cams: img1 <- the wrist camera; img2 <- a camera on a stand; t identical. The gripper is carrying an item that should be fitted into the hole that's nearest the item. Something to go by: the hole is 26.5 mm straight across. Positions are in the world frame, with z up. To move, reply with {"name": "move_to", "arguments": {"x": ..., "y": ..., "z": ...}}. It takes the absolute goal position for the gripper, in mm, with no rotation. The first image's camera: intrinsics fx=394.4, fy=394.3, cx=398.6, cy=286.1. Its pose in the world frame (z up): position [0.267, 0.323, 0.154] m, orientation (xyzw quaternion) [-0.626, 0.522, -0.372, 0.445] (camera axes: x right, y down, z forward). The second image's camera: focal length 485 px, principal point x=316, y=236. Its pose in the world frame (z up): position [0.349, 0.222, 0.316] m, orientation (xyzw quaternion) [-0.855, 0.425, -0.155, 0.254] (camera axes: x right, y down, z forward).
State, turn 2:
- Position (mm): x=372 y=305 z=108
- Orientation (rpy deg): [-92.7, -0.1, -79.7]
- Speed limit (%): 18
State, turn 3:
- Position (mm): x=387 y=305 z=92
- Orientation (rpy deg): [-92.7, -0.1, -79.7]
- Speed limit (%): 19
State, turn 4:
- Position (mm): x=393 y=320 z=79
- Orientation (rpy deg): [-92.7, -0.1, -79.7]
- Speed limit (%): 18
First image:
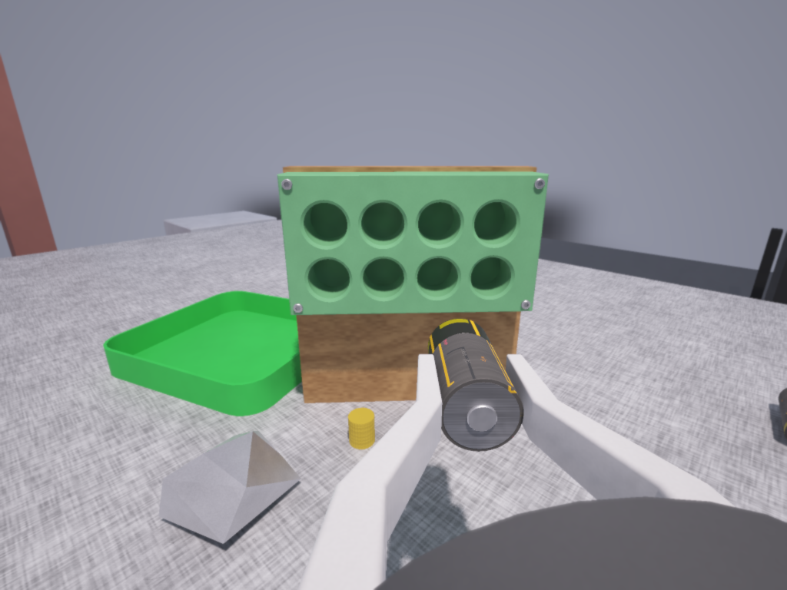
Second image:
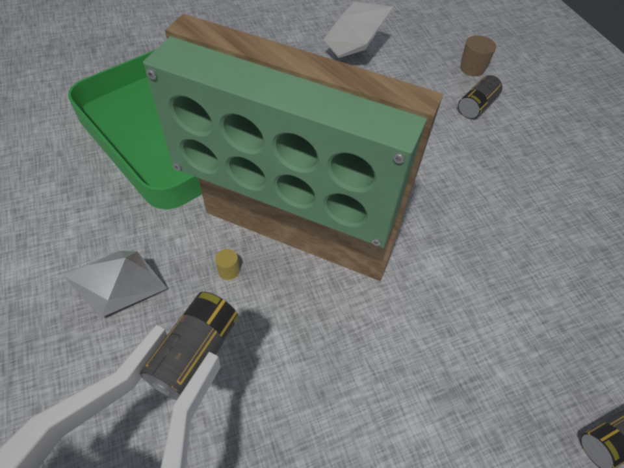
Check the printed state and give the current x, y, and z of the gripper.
x=393 y=320 z=79
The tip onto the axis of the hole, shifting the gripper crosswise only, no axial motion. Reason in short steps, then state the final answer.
Now at x=393 y=320 z=79
Move by x=1 y=-4 z=1
x: 393 + 1 = 394
y: 320 - 4 = 316
z: 79 + 1 = 80
Answer: {"name": "move_to", "arguments": {"x": 394, "y": 316, "z": 80}}
